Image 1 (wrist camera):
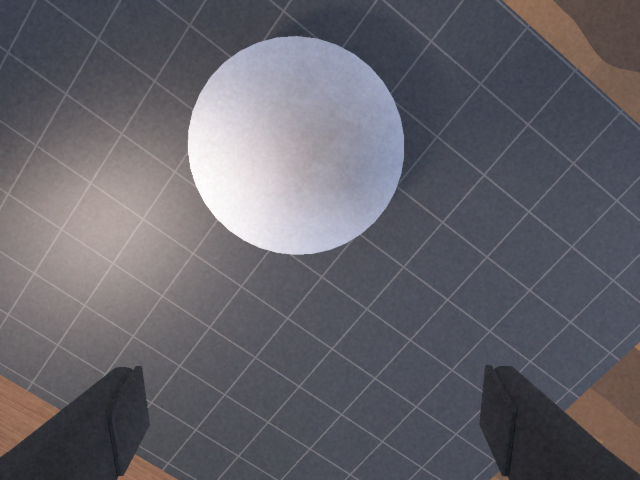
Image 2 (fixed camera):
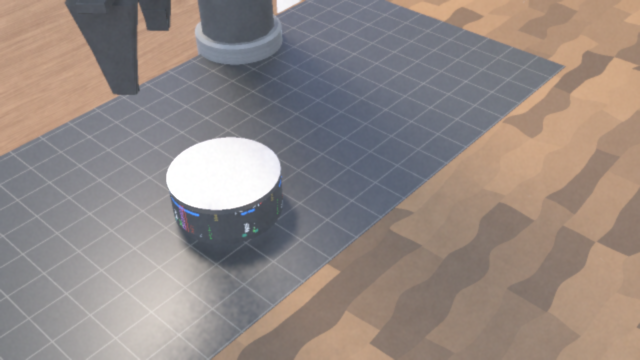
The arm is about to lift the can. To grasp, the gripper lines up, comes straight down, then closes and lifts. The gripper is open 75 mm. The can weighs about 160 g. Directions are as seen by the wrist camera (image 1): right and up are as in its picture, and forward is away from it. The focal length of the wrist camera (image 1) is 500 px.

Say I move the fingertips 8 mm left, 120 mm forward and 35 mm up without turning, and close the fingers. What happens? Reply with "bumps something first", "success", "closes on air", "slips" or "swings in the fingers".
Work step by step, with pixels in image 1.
Open fingertips: [218, 239] and [380, 237]
Their height above the table: 11 mm
Way in: clear.
The fingers overlap it by 24 mm from their tips.
They meet a corner or a slope.
That's too steep for friction to hold.
Answer: slips

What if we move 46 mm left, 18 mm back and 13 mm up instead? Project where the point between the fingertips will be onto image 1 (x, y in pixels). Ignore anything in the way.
[65, 356]

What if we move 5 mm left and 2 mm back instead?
[289, 398]

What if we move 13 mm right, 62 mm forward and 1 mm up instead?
[352, 337]
